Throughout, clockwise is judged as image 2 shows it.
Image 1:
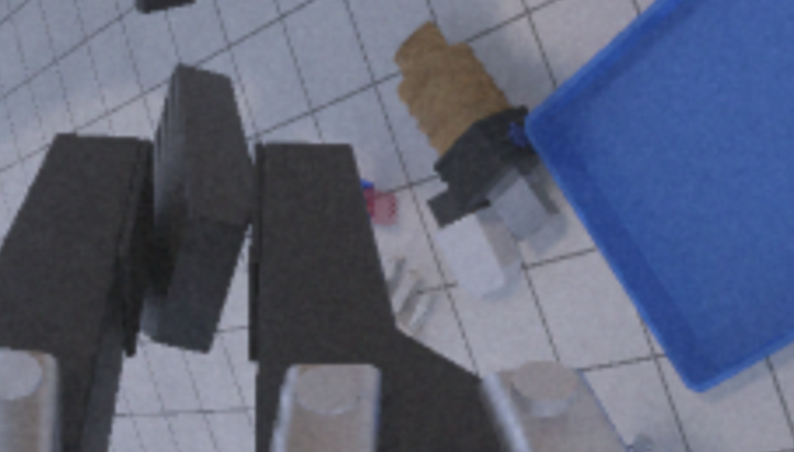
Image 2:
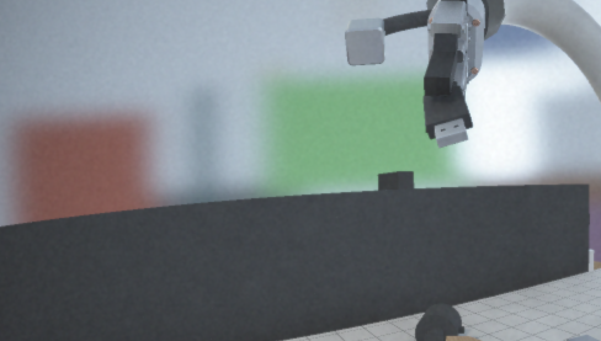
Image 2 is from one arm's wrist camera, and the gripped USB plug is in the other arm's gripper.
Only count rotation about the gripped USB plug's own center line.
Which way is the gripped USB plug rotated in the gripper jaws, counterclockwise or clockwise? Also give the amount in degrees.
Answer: 15° counterclockwise
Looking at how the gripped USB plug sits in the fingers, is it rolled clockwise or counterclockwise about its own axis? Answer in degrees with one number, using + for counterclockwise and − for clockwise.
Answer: 15
